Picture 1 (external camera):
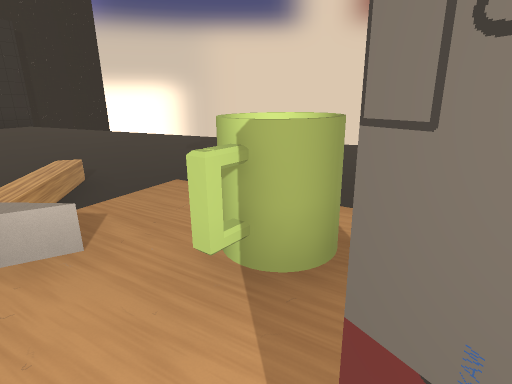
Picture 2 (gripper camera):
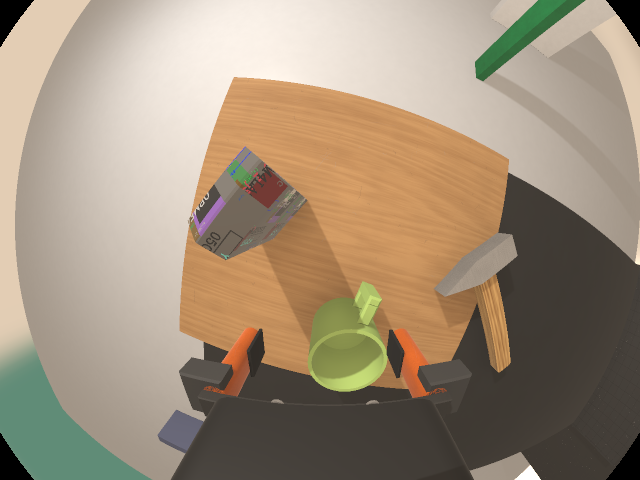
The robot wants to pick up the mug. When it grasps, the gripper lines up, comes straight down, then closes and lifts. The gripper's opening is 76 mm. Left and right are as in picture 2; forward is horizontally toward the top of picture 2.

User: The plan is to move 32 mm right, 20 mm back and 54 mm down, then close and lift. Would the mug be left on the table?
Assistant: Yes.

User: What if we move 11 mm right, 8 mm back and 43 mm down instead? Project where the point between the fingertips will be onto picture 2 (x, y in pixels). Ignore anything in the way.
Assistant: (340, 324)

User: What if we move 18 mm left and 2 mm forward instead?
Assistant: (295, 340)
